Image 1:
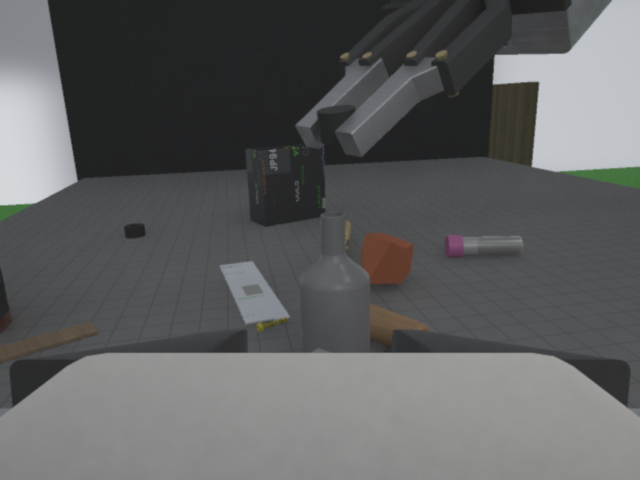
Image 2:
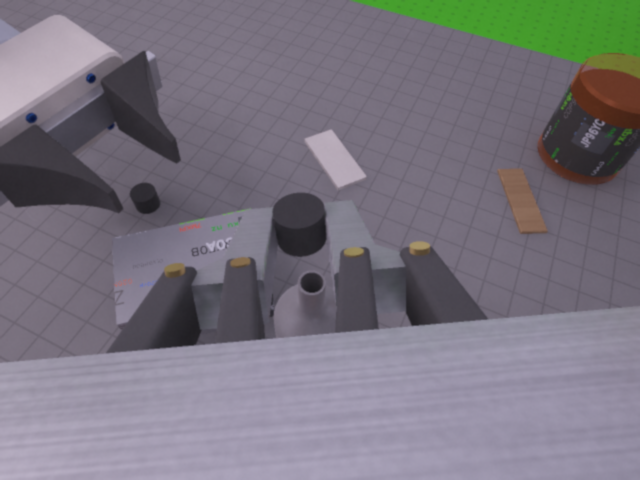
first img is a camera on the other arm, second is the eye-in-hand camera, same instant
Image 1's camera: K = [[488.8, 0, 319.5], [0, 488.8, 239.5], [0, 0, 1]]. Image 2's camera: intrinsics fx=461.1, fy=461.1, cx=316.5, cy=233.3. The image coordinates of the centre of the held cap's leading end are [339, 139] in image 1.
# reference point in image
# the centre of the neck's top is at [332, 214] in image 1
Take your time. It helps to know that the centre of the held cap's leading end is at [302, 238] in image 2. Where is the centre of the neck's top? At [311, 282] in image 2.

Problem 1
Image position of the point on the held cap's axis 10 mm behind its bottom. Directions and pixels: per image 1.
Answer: [336, 116]
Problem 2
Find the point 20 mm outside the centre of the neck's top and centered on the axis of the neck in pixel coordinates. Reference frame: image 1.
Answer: [331, 169]
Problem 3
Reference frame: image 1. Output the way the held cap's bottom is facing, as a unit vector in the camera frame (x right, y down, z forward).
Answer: [0.12, 0.90, 0.43]
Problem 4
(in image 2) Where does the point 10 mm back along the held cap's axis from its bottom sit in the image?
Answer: [299, 216]
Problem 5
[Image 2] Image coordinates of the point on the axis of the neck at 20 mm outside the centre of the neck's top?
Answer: [312, 255]
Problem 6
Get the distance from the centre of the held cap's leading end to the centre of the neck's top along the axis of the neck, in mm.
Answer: 32.6
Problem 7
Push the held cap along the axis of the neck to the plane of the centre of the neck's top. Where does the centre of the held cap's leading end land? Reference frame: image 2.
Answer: [302, 286]
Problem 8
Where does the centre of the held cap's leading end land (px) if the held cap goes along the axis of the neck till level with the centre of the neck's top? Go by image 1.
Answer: [340, 215]
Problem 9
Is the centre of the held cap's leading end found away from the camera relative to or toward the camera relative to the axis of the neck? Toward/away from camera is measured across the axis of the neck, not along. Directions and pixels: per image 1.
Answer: Toward
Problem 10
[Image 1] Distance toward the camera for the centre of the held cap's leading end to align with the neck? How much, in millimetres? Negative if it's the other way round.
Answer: -1.9
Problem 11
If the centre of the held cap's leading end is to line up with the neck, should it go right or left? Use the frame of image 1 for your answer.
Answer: Left
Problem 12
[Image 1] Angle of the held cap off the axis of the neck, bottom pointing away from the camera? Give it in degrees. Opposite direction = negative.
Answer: 10
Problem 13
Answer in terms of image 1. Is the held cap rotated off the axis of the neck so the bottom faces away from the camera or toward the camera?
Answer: Away
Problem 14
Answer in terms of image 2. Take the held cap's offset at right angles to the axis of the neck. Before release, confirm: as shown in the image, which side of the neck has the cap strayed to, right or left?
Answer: Left
